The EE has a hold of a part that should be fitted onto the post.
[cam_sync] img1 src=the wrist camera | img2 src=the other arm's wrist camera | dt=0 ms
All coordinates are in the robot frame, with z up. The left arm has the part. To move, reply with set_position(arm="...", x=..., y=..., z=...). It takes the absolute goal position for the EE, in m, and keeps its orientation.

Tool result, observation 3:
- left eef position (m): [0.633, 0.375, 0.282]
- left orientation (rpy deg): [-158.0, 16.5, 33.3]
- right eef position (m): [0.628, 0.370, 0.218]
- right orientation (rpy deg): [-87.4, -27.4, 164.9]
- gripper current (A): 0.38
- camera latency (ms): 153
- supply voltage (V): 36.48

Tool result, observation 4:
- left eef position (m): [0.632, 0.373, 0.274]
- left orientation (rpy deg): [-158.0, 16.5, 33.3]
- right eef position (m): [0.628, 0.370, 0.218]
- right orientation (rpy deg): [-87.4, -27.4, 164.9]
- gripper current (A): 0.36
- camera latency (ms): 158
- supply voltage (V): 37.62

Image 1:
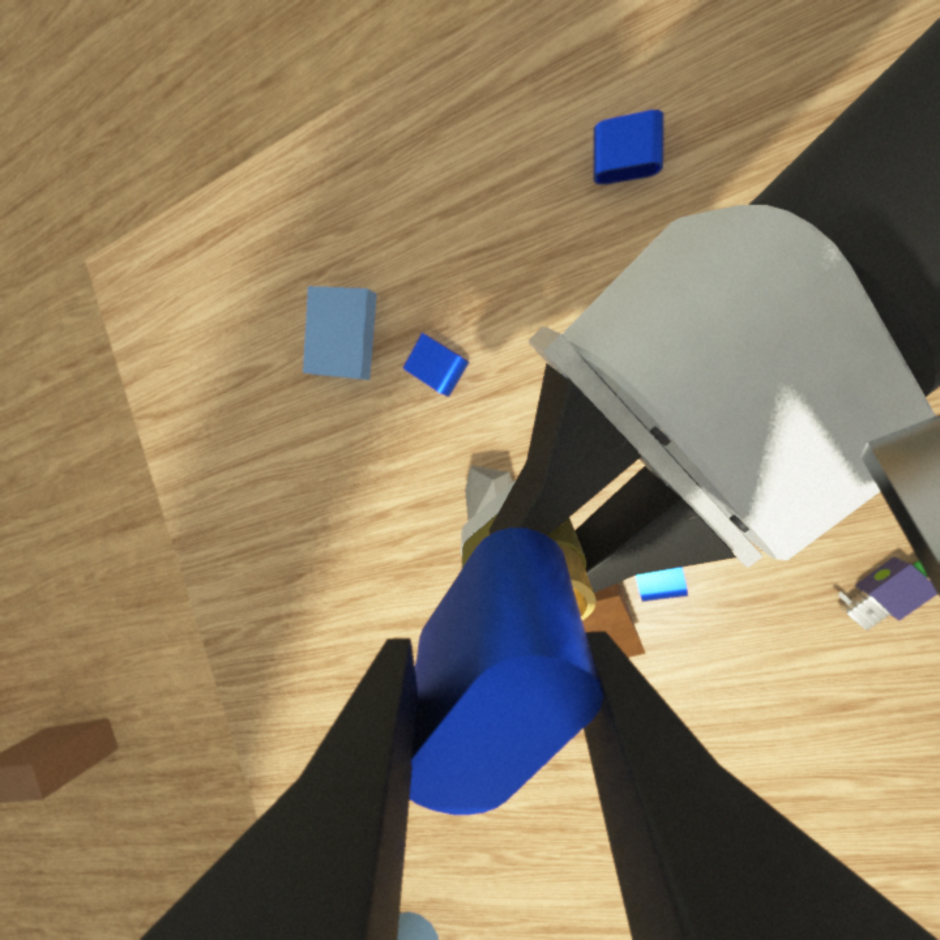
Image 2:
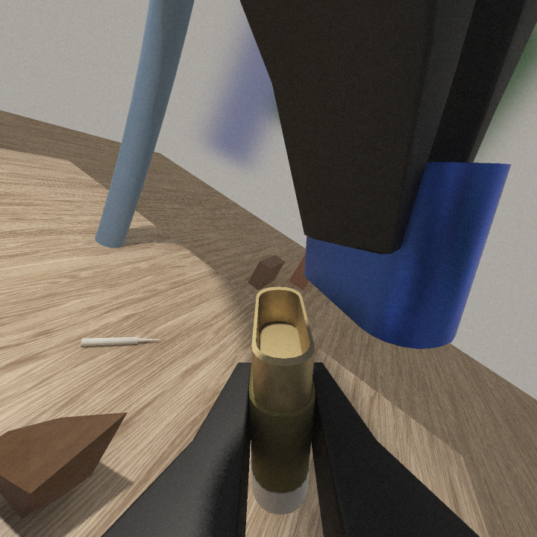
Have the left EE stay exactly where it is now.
set_position(arm="left", x=0.632, y=0.373, z=0.274)

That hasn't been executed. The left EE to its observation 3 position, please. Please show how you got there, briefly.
Now at [0.632, 0.373, 0.274]
Move by [0.001, 0.002, 0.008]
x: 0.632 + 0.001 = 0.633
y: 0.373 + 0.002 = 0.375
z: 0.274 + 0.008 = 0.282
=> set_position(arm="left", x=0.633, y=0.375, z=0.282)
